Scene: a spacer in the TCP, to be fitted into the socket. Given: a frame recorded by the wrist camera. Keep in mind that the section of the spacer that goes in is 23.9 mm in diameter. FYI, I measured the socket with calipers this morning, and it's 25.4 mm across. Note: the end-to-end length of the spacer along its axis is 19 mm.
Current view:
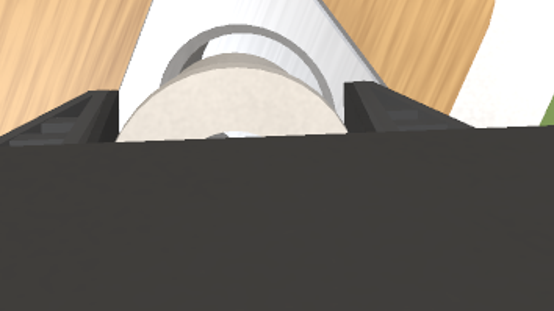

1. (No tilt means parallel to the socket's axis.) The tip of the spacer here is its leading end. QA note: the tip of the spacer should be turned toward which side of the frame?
Right
